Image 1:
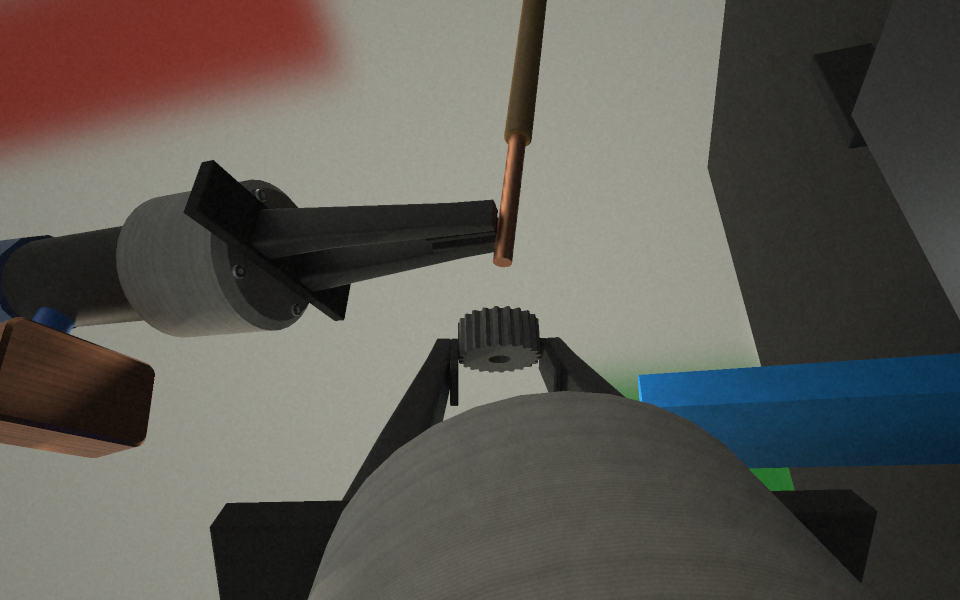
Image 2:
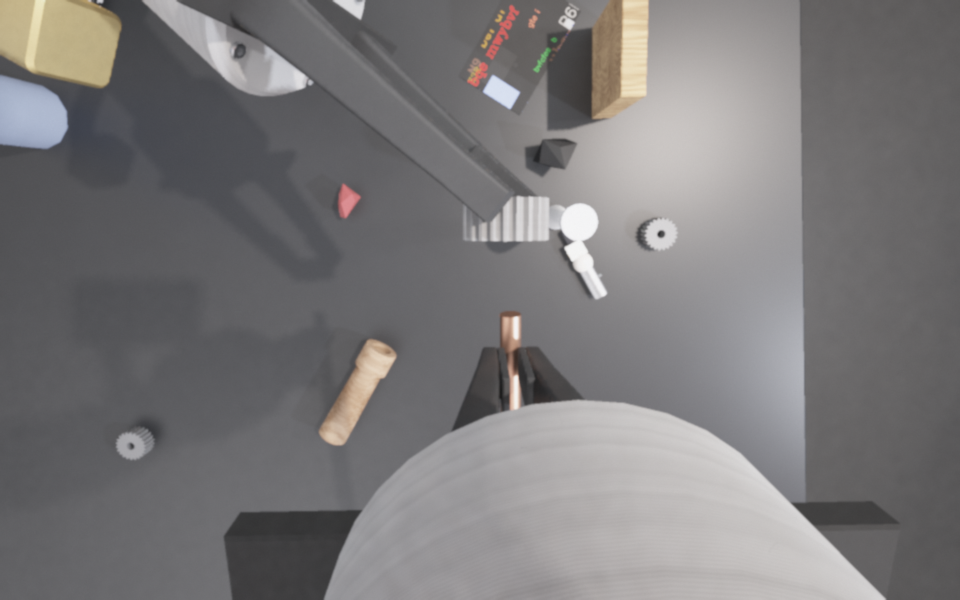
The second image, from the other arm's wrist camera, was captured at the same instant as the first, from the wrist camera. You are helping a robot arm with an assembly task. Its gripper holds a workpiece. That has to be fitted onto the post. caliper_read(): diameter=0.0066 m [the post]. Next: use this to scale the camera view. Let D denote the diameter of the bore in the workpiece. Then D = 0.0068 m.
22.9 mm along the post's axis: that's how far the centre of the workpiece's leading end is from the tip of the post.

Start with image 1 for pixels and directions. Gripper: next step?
Swing the workpiece's tail end 9° left, pivoting on its leading end. Shift the workpiece 1.1 mm left and 1.7 mm away from the camera. Then push it straight on.
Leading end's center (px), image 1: (498, 323)
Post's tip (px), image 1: (502, 262)
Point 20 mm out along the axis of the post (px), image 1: (495, 316)
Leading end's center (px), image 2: (505, 239)
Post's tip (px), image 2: (510, 314)
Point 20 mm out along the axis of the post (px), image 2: (510, 250)
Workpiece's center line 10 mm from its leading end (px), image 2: (505, 205)
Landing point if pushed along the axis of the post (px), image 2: (505, 312)
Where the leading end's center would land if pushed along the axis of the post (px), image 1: (505, 260)
